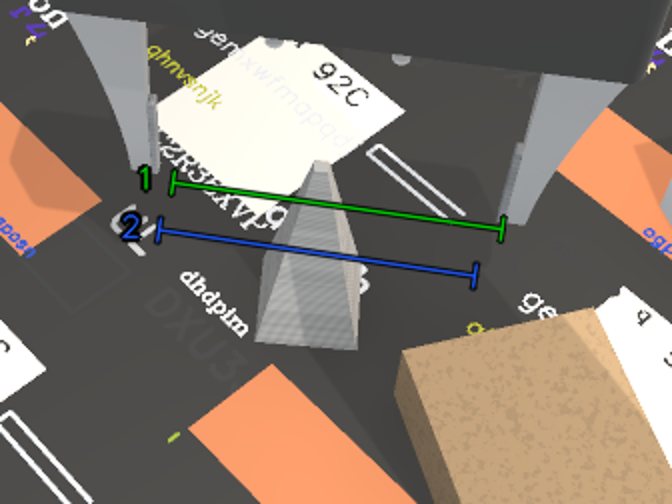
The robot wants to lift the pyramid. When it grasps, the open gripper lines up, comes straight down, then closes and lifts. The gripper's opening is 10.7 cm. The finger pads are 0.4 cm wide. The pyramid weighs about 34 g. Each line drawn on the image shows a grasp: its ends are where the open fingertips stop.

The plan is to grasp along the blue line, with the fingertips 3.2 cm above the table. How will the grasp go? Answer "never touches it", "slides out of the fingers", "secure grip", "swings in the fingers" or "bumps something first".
secure grip
